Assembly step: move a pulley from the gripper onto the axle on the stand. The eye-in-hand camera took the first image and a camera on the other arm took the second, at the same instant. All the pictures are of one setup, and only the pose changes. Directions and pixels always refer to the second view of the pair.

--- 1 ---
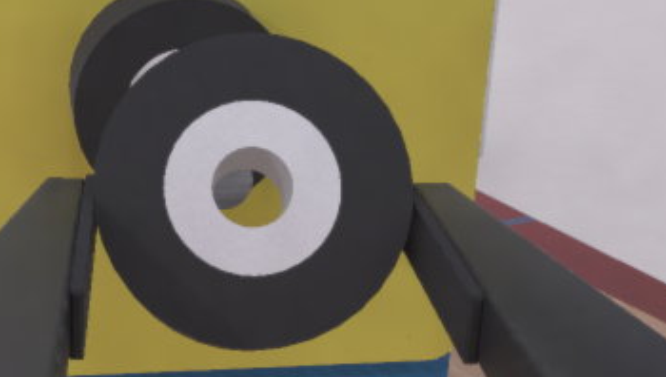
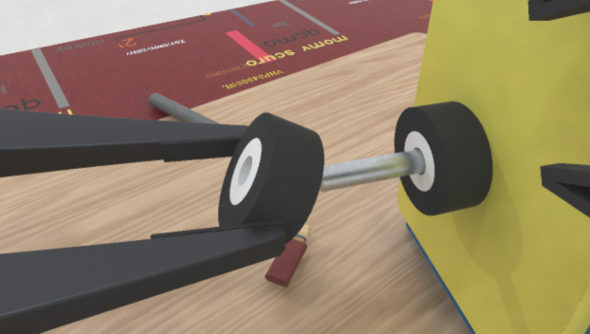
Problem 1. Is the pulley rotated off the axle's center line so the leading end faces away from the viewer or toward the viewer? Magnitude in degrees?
Away, 15 degrees

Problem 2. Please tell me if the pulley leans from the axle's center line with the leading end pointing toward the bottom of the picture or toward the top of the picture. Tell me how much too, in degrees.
Down, 26 degrees

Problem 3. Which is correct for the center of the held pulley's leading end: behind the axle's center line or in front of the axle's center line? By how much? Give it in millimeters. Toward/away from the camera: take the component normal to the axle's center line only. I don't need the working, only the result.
In front, 1.1 mm

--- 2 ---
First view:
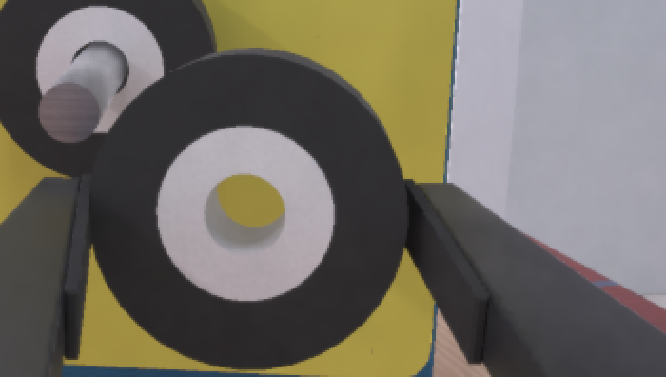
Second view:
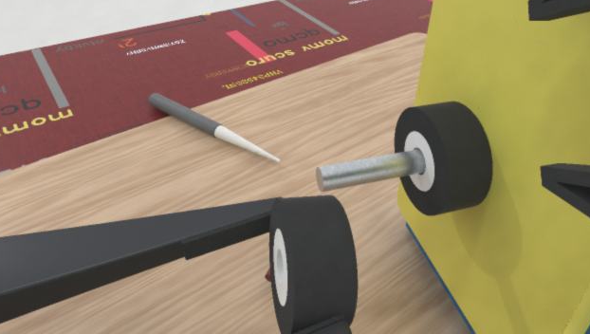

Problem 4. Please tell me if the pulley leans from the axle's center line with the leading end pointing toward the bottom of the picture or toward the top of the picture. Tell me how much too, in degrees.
Down, 7 degrees

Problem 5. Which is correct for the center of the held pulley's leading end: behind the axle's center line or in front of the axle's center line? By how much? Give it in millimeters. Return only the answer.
In front, 10.8 mm

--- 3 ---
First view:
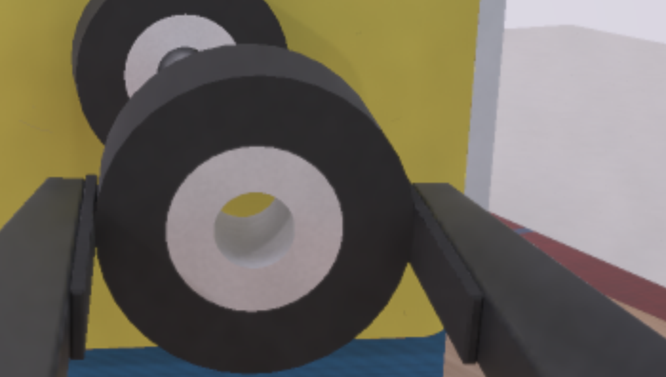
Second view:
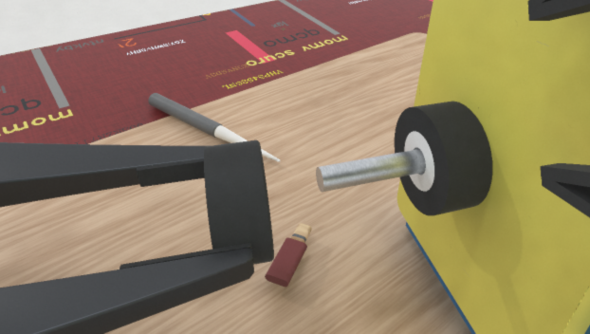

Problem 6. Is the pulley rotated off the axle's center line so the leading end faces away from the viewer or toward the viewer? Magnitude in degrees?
Toward, 7 degrees

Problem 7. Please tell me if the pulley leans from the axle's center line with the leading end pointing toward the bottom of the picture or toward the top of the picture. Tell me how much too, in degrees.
Down, 2 degrees

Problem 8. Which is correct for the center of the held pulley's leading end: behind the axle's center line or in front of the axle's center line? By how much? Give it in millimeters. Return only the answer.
Behind, 2.8 mm

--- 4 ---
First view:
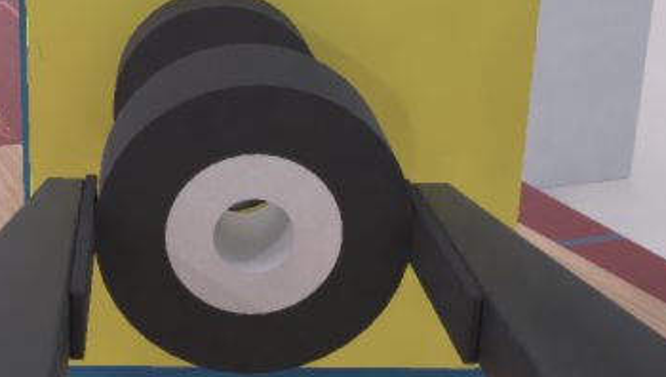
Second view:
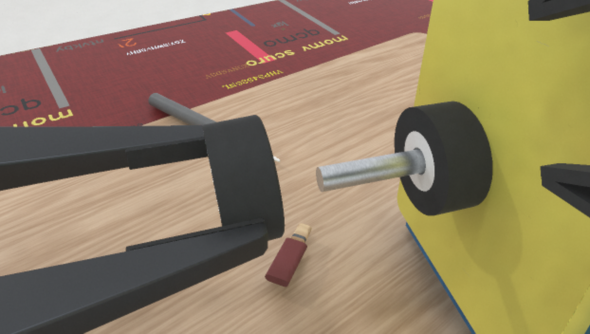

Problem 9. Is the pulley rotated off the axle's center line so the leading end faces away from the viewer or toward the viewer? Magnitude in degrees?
Toward, 3 degrees

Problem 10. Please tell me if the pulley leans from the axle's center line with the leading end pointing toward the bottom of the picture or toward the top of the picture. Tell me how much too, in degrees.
Up, 3 degrees

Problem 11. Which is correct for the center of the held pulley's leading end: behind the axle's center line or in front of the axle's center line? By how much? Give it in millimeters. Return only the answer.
In front, 4.8 mm
